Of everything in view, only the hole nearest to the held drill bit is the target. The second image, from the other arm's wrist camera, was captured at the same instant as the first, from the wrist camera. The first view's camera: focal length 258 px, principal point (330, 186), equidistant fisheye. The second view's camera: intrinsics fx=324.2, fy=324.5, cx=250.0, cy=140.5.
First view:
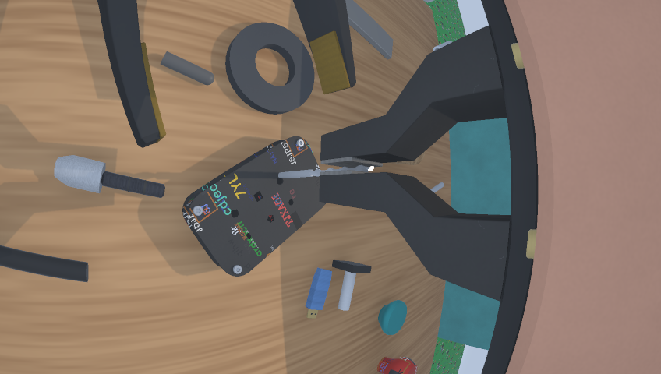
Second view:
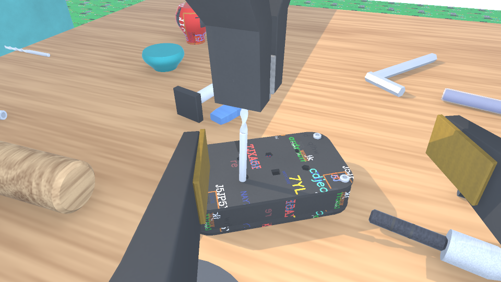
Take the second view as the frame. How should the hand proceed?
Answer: Move the held drill bit 0.0012 m right and 0.0025 m to the far side. Then slide it straight in.
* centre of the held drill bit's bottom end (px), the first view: (280, 175)
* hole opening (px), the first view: (279, 180)
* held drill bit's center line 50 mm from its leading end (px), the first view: (351, 170)
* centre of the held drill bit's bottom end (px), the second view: (242, 180)
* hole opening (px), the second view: (245, 176)
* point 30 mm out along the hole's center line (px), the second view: (244, 121)
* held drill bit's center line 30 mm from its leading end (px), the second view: (243, 124)
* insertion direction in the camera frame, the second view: [0.00, 0.80, 0.59]
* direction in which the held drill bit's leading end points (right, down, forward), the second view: [-0.03, 0.80, 0.60]
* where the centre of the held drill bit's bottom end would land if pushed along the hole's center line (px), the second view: (242, 180)
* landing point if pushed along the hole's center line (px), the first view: (280, 175)
